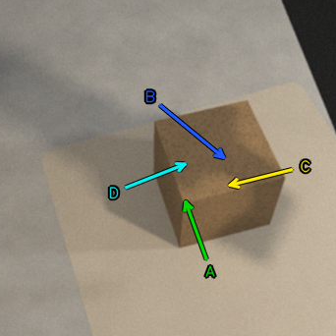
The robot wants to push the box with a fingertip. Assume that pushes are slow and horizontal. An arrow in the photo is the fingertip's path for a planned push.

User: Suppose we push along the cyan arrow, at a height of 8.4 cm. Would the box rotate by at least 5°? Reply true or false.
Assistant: false
